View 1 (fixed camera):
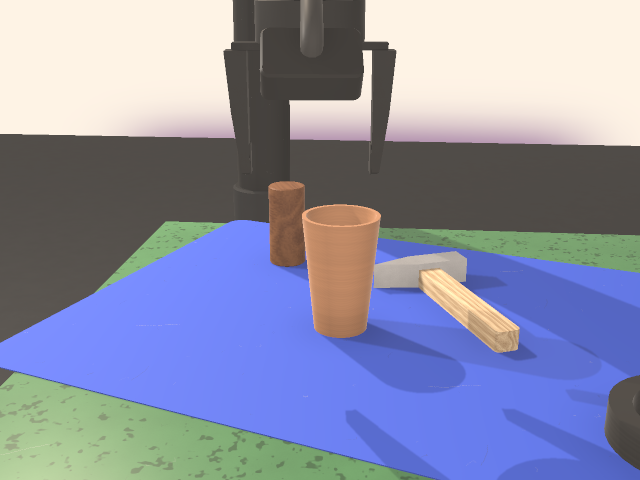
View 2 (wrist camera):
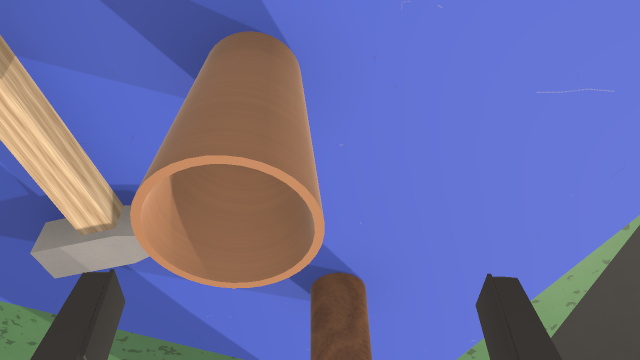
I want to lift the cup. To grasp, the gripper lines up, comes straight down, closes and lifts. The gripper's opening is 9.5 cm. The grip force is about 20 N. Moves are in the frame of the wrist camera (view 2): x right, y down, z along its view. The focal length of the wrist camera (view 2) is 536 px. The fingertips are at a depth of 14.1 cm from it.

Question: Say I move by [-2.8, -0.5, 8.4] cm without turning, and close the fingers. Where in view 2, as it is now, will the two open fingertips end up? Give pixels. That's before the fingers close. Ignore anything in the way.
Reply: [128, 233] and [355, 236]

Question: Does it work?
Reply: No.
